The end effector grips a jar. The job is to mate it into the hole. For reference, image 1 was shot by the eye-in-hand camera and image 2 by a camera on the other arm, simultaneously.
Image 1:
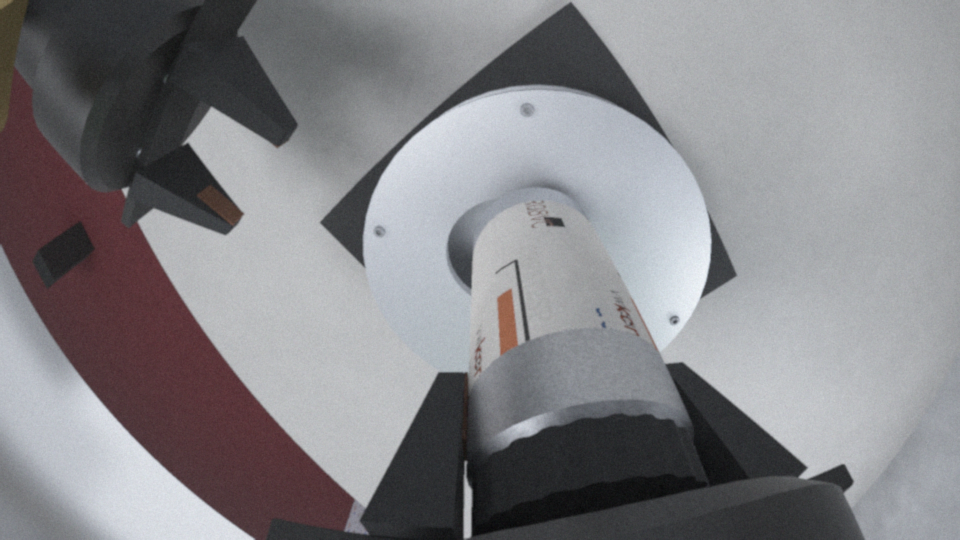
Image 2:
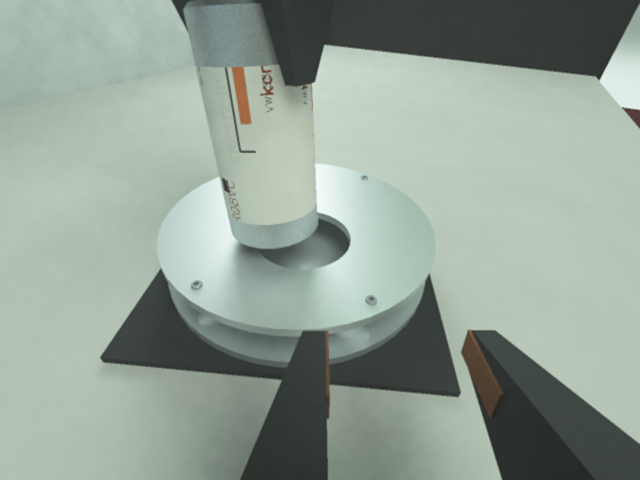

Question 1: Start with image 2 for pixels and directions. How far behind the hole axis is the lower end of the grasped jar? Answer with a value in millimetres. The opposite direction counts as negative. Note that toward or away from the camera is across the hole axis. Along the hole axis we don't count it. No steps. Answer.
0.0

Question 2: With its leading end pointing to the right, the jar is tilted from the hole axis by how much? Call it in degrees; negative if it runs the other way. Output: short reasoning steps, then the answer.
Leading end at [275, 226]
50 mm back along its center line: [264, 137]
If it were straight, that would be at [270, 140]
The difference has a component of 6.8 px to the left
At about 2.12 px/mm, that's 6.8 / 2.12 = 3.2 mm
Its rear end leans asin(3.2 / 50) = 4° that way, so its leading end points to the right
Final answer: +4

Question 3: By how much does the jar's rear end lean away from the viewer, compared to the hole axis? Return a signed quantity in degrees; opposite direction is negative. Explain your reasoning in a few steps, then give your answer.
If it were straight, the jar would be seen about 54° from end-on
It's seen about 60° from end-on
Its rear end leans 60 - 54 = 6° away from the viewer, so its leading end points toward the viewer
Final answer: +6

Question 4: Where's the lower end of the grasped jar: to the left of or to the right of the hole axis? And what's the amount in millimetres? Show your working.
Leading end at [275, 226], hole at [303, 236]
Gap along the axis ≈ 7.5 mm
Pushed straight in, it lands at [275, 237]
Its miss has a component of 27.2 px to the left
Scale that way ≈ 1.72 px/mm
Offset = 27.2 / 1.72 = 15.8 mm
Final answer: Left, 15.8 mm
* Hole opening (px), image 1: [508, 257]
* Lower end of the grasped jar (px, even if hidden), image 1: [533, 241]
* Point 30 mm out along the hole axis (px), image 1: [504, 296]
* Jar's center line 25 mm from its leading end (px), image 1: [541, 274]
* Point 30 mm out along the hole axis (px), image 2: [303, 191]
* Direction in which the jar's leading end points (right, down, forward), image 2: [0.03, 0.84, 0.55]
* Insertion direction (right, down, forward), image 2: [-0.04, 0.79, 0.62]
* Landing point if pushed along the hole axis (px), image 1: [532, 233]

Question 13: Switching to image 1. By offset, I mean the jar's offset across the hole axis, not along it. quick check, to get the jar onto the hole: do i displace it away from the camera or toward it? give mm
away from the camera, 12.0 mm
